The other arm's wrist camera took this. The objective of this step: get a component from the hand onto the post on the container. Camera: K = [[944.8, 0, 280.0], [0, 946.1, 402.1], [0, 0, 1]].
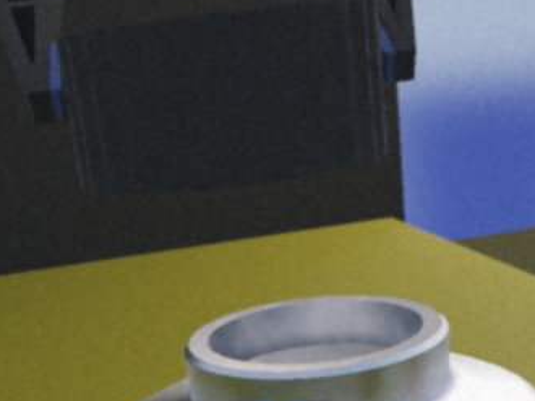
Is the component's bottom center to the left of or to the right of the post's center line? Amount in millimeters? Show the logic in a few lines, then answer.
Bottom at (235, 168), post at (314, 329)
Gap along the axis ≈ 30.4 mm
Pushed straight on, it lands at (254, 327)
Its miss has a component of 59.9 px left
Scale that way ≈ 5.24 px/mm
Offset = 59.9 / 5.24 = 11.4 mm
Final answer: 11.4 mm left
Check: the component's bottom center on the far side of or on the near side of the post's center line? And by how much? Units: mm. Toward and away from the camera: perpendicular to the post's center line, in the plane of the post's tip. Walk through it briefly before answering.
Bottom at (235, 168), post at (314, 329)
Gap along the axis ≈ 30.4 mm
Pushed straight on, it lands at (254, 327)
Its miss has a component of 7.8 px to the far side
Scale that way ≈ 1.45 px/mm
Offset = 7.8 / 1.45 = 5.4 mm
Final answer: 5.4 mm to the far side
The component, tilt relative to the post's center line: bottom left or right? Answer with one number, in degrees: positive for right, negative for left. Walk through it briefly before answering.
Bottom at (235, 168)
20 mm back along its center line: (220, 51)
If it were straight, that would be at (221, 51)
The difference has a component of 1.0 px left
At about 5.7 px/mm, that's 1.0 / 5.7 = 0.2 mm
Its upper end leans asin(0.2 / 20) = 1° that way, so its bottom points right
Final answer: 1
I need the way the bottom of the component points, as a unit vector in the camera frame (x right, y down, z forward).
[0.11, 0.93, 0.34]
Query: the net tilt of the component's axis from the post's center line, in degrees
1
